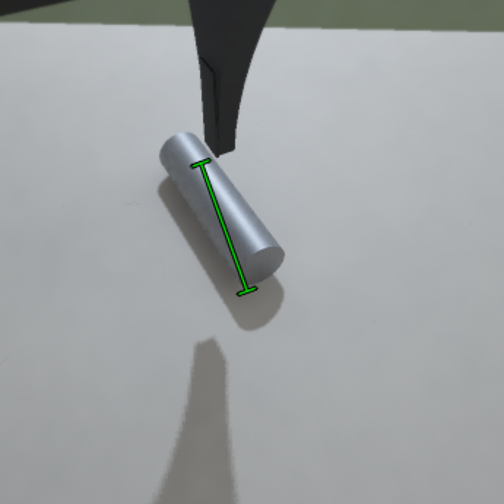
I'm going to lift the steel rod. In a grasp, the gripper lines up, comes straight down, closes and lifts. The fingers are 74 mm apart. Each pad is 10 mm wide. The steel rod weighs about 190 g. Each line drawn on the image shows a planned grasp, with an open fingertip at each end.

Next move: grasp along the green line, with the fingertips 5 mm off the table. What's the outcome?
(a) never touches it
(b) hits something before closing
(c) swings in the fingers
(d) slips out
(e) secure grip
b
